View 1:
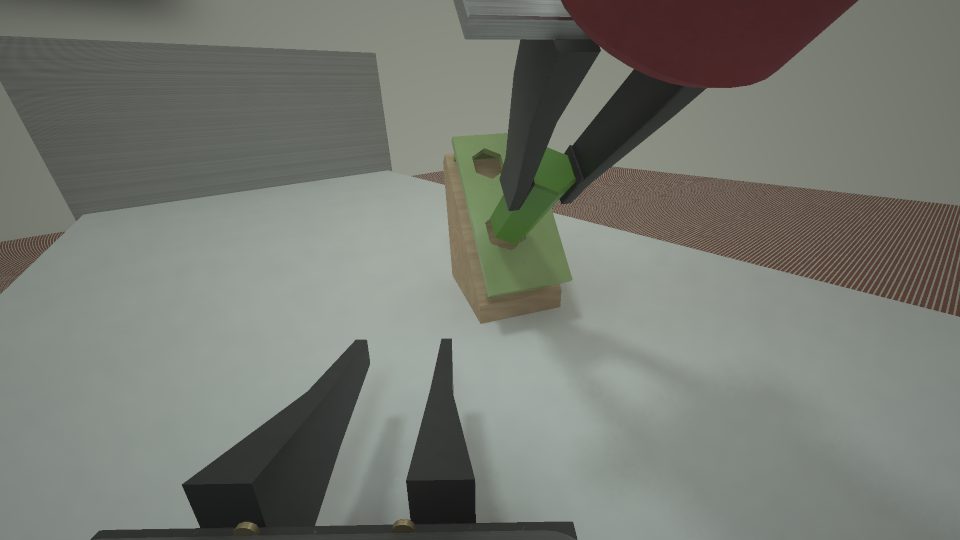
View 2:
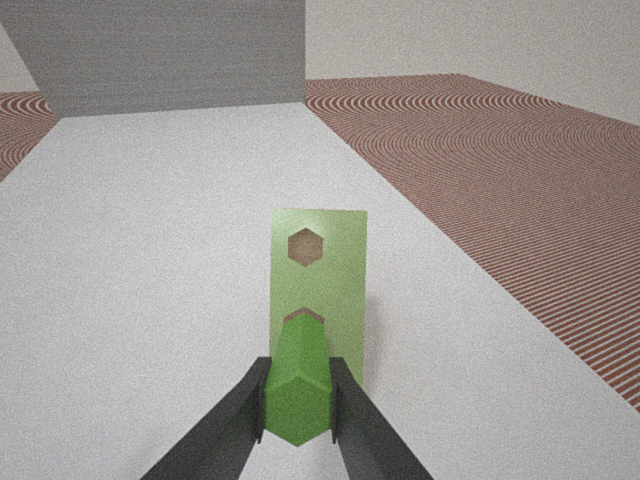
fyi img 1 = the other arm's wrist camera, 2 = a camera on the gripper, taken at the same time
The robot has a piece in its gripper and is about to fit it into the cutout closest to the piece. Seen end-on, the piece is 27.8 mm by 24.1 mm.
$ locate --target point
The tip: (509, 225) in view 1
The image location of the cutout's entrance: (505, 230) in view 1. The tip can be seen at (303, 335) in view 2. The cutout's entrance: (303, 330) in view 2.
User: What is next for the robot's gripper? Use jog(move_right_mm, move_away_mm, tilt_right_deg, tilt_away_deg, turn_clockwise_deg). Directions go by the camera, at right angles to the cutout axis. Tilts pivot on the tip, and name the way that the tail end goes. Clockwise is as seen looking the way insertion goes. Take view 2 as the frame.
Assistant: jog(0.0, 0.0, 0, 0, 0)
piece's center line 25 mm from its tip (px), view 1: (521, 209)
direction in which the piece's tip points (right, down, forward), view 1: [-0.21, 0.27, 0.94]
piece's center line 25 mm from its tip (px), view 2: (302, 353)
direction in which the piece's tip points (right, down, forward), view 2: [-0.03, -0.03, 1.00]
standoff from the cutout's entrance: 0.8 cm
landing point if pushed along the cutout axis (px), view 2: (303, 330)
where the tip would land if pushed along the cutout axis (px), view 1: (505, 230)
